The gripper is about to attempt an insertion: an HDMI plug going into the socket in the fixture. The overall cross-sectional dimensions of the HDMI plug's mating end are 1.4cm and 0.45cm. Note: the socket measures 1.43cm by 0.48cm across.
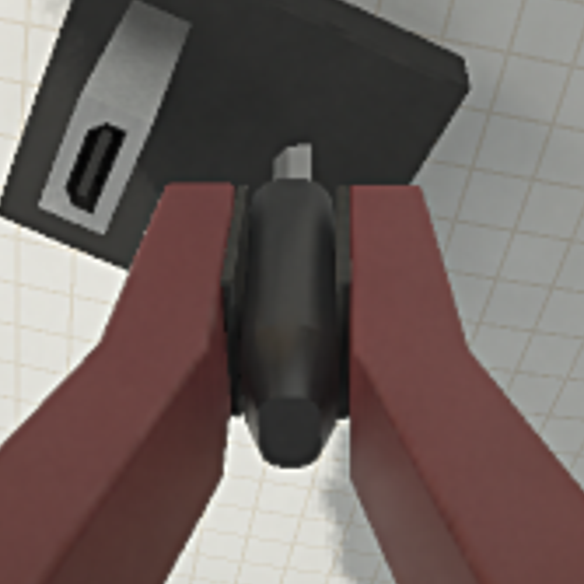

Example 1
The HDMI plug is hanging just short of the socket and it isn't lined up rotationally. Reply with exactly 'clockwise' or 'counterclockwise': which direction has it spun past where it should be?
counterclockwise

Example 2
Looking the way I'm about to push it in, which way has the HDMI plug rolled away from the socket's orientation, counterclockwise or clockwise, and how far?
Counterclockwise, 26°.

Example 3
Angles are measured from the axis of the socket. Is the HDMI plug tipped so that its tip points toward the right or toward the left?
Its tip points toward the left.

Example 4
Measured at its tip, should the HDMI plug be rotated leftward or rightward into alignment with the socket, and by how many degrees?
Rightward, 3°

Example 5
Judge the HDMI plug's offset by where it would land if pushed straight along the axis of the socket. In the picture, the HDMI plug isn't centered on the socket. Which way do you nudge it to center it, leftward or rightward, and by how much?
Leftward, 25.8 mm

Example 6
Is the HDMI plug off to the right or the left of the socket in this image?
The right

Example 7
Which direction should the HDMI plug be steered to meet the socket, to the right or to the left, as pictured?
It should be steered to the left.
